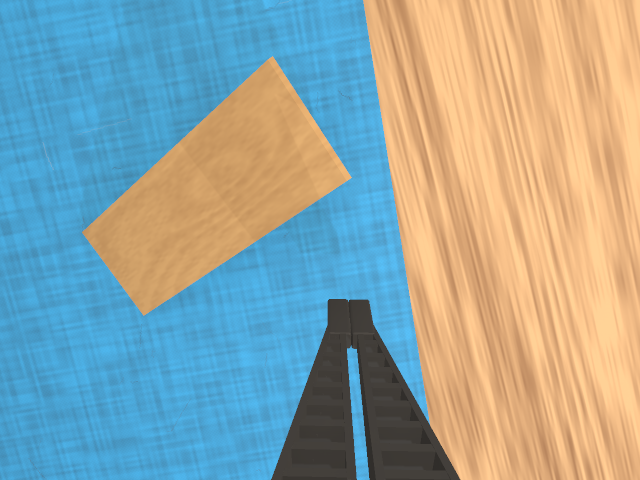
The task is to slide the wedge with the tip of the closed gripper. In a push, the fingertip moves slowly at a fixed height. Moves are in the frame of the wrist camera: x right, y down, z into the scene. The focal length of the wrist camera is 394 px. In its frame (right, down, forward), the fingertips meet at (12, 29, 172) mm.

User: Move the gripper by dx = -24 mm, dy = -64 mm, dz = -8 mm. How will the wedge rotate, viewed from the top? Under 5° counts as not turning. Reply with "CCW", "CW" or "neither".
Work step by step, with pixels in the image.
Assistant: The push goes from (348, 306) to (293, 154).
In the image, it goes mostly up.
The center of mass is at (235, 186).
The push's line passes right of the center of mass.
Pushing up, right of the center of mass, turns it counterclockwise.
Answer: CCW

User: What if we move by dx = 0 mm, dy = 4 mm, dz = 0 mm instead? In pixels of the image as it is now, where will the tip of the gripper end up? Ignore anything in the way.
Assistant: (348, 315)
